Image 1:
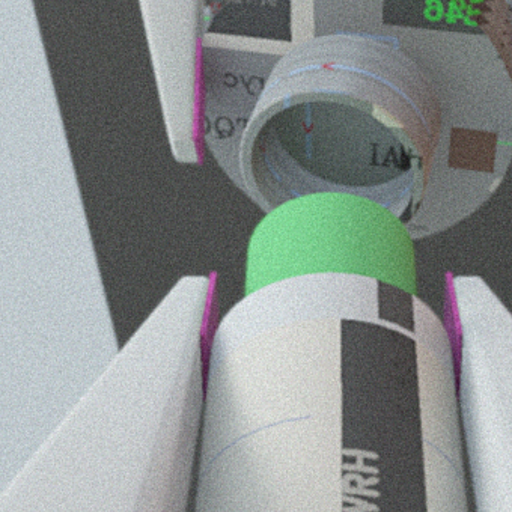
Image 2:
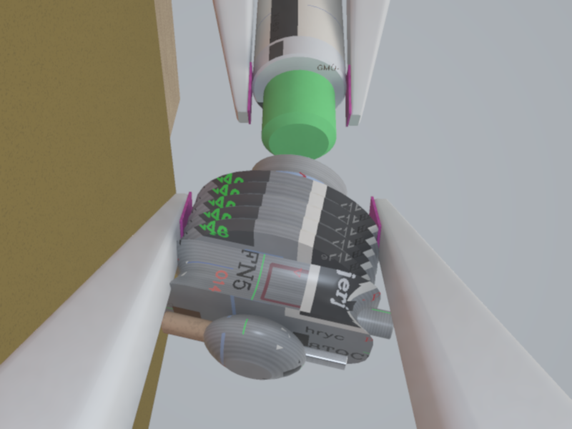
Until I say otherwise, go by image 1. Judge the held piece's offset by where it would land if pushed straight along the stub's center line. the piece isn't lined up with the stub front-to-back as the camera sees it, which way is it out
forward, toward the camera
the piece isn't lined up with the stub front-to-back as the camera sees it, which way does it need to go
back, away from the camera
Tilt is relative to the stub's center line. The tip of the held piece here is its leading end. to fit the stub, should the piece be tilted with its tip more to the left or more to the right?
right
